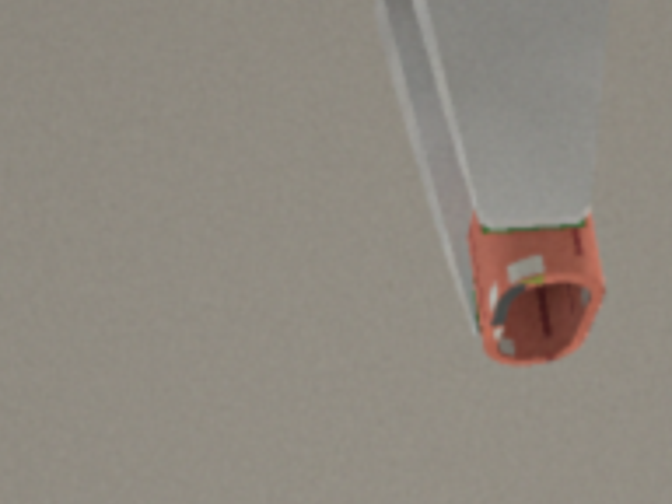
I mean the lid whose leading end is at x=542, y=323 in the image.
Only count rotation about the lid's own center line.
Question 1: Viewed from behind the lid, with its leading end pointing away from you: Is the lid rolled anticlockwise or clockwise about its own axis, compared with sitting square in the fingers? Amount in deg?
7.0° anticlockwise
